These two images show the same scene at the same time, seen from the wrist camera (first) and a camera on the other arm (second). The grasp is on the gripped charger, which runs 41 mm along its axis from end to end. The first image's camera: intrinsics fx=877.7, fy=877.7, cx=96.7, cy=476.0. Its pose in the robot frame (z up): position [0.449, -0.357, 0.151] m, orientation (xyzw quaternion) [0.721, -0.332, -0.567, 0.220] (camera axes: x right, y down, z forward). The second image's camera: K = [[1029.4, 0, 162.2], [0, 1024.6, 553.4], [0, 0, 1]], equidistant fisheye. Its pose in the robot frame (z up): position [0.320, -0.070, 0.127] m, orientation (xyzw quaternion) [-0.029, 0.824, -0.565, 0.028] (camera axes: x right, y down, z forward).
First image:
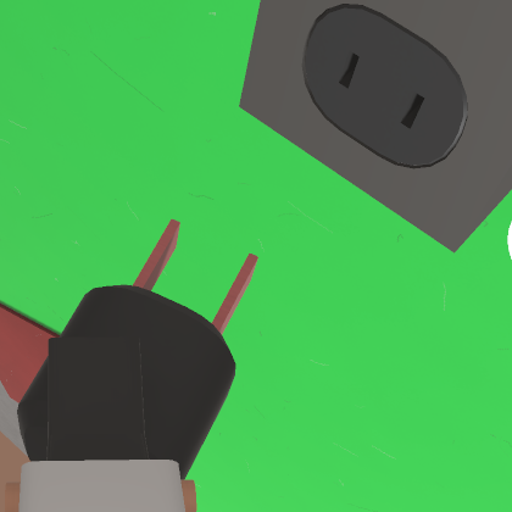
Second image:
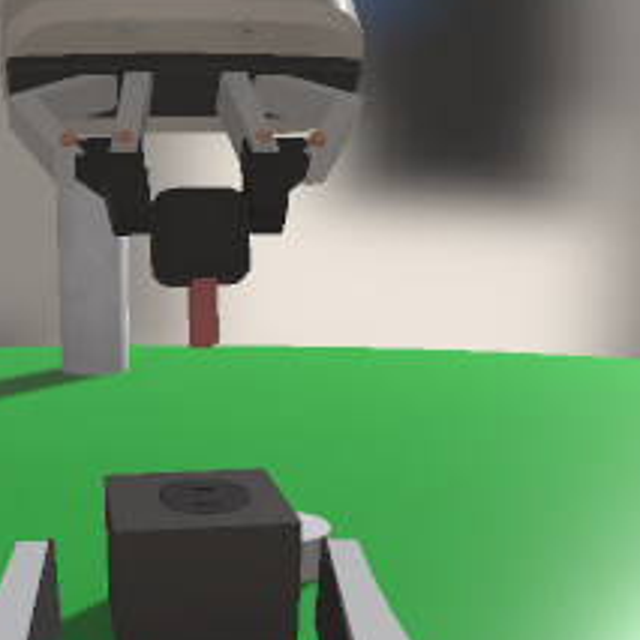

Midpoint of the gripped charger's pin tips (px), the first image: (212, 248)
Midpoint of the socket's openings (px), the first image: (380, 90)
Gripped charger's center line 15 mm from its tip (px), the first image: (169, 325)
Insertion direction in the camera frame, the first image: [0.67, -0.69, 0.26]
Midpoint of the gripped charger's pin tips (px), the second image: (204, 346)
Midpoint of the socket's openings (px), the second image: (204, 496)
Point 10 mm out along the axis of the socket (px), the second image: (204, 461)
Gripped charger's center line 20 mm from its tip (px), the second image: (201, 271)
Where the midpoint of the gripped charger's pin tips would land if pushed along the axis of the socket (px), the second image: (204, 496)
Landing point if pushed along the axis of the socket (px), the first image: (376, 87)

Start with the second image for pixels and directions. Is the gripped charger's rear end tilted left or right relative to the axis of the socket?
Left

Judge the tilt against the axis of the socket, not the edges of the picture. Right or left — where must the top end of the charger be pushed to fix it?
It must be pushed to the right.

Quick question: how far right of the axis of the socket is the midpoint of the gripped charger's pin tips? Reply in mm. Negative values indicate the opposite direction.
0.1

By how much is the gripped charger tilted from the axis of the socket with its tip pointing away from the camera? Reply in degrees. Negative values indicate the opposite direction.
-15

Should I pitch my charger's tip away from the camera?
Yes.

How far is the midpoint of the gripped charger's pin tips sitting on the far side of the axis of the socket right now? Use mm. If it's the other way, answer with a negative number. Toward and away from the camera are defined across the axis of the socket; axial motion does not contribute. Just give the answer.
-0.8

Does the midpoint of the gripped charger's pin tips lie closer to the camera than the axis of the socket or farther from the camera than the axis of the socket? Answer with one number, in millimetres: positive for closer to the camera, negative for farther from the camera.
0.8

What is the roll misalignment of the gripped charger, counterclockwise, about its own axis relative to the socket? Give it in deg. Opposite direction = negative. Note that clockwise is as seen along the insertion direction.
-1

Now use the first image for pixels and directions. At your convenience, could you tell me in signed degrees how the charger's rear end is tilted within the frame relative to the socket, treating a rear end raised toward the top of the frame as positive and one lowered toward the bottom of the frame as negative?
-14°
